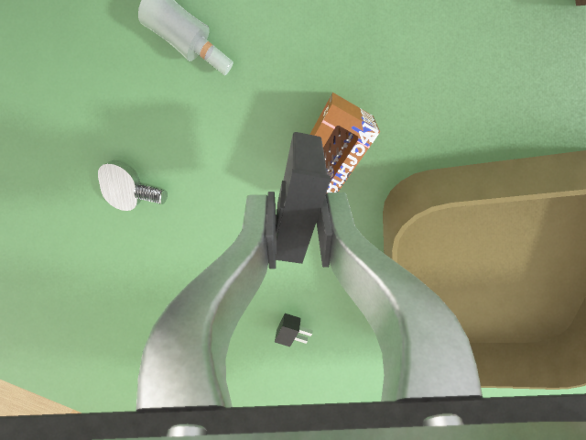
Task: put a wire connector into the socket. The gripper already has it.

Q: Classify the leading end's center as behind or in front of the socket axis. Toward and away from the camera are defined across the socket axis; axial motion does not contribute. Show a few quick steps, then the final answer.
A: Leading end at (297, 175), socket at (326, 166)
Gap along the axis ≈ 19.3 mm
Pushed straight in, it lands at (302, 157)
Its miss has a component of 4.6 px toward the viewer
Scale that way ≈ 2.02 px/mm
Offset = 4.6 / 2.02 = 2.3 mm
=> in front
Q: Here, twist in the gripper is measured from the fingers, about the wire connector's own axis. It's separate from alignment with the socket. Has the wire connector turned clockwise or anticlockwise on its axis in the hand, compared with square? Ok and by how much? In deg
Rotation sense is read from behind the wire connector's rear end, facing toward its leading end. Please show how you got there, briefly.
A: Across its leading end, its midline runs from (284, 173) to (310, 178)
Square in the fingers, that would run from (284, 175) to (311, 175)
So it's rolled about 12° clockwise
=> 12° clockwise
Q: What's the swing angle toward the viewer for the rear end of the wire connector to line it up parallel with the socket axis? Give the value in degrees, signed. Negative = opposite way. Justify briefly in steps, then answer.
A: Leading end at (297, 175)
20 mm back along its center line: (297, 206)
If it were straight, that would be at (291, 200)
The difference has a component of 5.2 px away from the viewer
At about 2.43 px/mm, that's 5.2 / 2.43 = 2.1 mm
Its rear end leans asin(2.1 / 20) = 6° that way, so its leading end points toward the viewer
=> +6
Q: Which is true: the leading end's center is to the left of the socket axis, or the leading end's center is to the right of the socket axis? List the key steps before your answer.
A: Leading end at (297, 175), socket at (326, 166)
Gap along the axis ≈ 19.3 mm
Pushed straight in, it lands at (302, 157)
Its miss has a component of 25.3 px to the left
Scale that way ≈ 2.14 px/mm
Offset = 25.3 / 2.14 = 11.8 mm
=> left
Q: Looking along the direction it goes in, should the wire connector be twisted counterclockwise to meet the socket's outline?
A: No.
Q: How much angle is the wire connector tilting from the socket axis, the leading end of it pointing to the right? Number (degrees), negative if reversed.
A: -7
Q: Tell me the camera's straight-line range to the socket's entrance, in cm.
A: 13.5 cm
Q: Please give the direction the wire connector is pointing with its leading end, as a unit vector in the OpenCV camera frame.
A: [0.01, -0.66, 0.75]
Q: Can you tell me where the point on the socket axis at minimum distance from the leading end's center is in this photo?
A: (325, 185)
